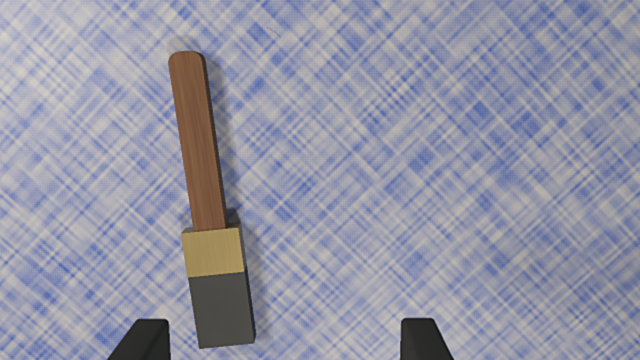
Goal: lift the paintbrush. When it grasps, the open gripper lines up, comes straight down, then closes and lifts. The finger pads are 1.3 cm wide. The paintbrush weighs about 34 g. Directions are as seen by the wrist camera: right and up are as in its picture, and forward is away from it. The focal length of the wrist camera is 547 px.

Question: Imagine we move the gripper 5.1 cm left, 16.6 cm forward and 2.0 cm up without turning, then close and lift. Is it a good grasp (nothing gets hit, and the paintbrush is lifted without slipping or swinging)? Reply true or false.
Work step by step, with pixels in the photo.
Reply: Open fingertips: (161, 223) and (269, 222)
Their height above the table: 0.6 cm
Way in: clear.
The fingers overlap it by 0.7 cm from their tips.
Width at the pads: 3.2 cm
Once gripped, the pads press on it head-on.
Weight: about 34 g
Center of mass: (210, 222), 0.2 cm horizontally from the middle of where it's gripped
The pads can hold that.
Answer: true
